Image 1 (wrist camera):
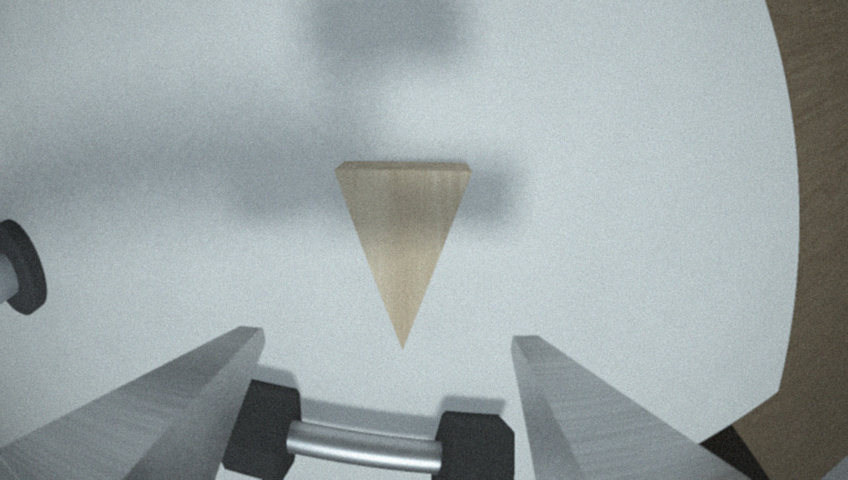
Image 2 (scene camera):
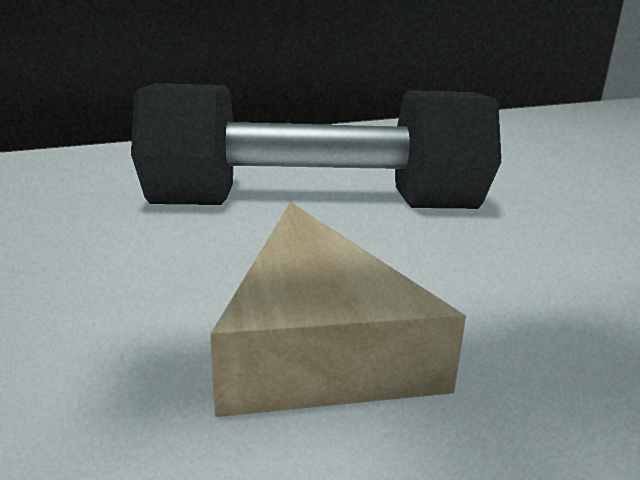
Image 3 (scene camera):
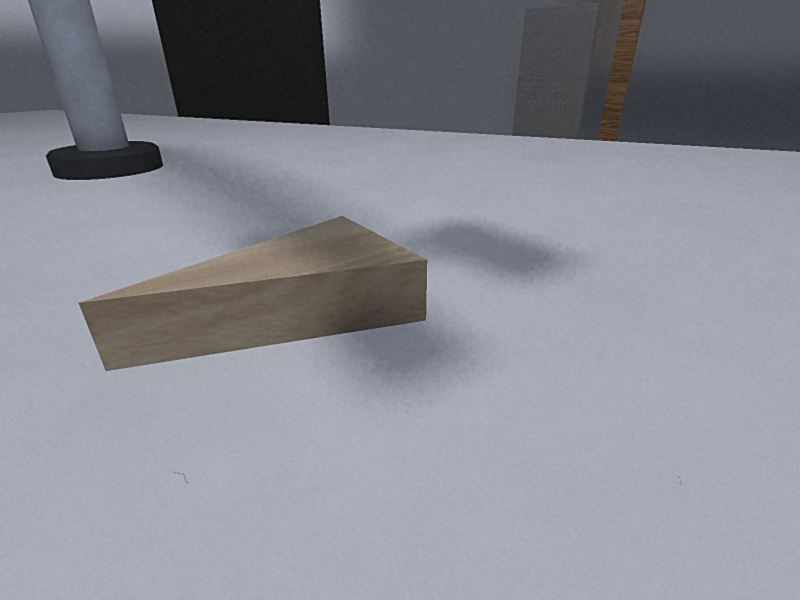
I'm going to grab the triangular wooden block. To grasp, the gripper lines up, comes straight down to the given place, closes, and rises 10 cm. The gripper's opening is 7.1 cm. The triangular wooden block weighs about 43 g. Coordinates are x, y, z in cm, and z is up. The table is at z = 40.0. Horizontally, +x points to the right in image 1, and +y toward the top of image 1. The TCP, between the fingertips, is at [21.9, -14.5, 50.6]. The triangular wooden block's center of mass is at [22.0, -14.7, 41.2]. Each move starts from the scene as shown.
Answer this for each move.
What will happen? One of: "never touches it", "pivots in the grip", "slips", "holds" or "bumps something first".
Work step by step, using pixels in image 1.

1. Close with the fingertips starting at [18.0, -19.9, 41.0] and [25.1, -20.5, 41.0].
Open fingertips: [336, 316] and [460, 326]
Their height above the table: 1.0 cm
Way in: clear.
The fingers overlap it by 1.3 cm from their tips.
Width at the pads: 0.8 cm
Once gripped, the pads press on it about 20° from head-on.
Weight: about 43 g
Center of mass: [403, 230], 5.6 cm horizontally from the middle of where it's gripped
The pads can hold that.
Answer: holds

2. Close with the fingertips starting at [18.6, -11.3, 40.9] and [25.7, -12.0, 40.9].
Open fingertips: [334, 163] and [479, 176]
Their height above the table: 0.9 cm
Way in: clear.
The fingers overlap it by 1.4 cm from their tips.
Width at the pads: 6.1 cm
Once gripped, the pads press on it head-on.
Weight: about 43 g
Center of mass: [403, 230], 3.2 cm horizontally from the middle of where it's gripped
The pads can hold that.
Answer: holds

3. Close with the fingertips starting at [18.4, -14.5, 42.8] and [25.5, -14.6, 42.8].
Open fingertips: [325, 238] and [477, 241]
Their height above the table: 2.8 cm
Way in: clear.
Between the pads: nothing. They close 0.5 cm short of it.
Answer: never touches it

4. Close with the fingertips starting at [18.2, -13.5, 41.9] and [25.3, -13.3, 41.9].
Open fingertips: [324, 212] and [473, 209]
Their height above the table: 1.9 cm
Way in: clear.
The fingers overlap it by 0.4 cm from their tips.
Width at the pads: 5.1 cm
Once gripped, the pads press on it about 20° from head-on.
Weight: about 43 g
Center of mass: [403, 230], 1.3 cm horizontally from the middle of where it's gripped
The pads can hold that.
Answer: holds

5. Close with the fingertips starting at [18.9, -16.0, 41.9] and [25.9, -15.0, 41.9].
Open fingertips: [341, 260] and [483, 242]
Their height above the table: 1.9 cm
Way in: clear.
The fingers overlap it by 0.4 cm from their tips.
Width at the pads: 3.7 cm
Once gripped, the pads press on it about 20° from head-on.
Weight: about 43 g
Center of mass: [403, 230], 0.9 cm horizontally from the middle of where it's gripped
The pads can hold that.
Answer: holds

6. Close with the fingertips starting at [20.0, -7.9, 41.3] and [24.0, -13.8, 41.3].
Open fingertips: [359, 92] and [444, 213]
Their height above the table: 1.3 cm
Way in: a finger hits the triangular wooden block at [450, 229].
Answer: bumps something first

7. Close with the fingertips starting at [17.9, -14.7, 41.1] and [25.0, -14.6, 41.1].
Open fingertips: [324, 230] and [463, 227]
Their height above the table: 1.1 cm
Way in: clear.
The fingers overlap it by 1.3 cm from their tips.
Width at the pads: 4.4 cm
Once gripped, the pads press on it about 20° from head-on.
Weight: about 43 g
Center of mass: [403, 230], 0.0 cm horizontally from the middle of where it's gripped
The pads can hold that.
Answer: holds

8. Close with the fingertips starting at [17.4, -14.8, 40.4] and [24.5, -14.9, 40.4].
Open fingertips: [319, 227] and [453, 229]
Their height above the table: 0.4 cm
Way in: clear.
The fingers overlap it by 1.9 cm from their tips.
Width at the pads: 4.4 cm
Once gripped, the pads press on it about 20° from head-on.
Weight: about 43 g
Center of mass: [403, 230], 0.2 cm horizontally from the middle of where it's gripped
The pads can hold that.
Answer: holds
